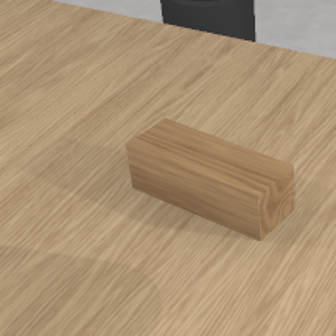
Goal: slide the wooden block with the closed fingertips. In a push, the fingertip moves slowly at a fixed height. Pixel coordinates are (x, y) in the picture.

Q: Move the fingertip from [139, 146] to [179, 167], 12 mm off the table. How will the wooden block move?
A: It slides along with almost no turn.

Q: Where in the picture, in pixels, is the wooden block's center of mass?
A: [210, 177]
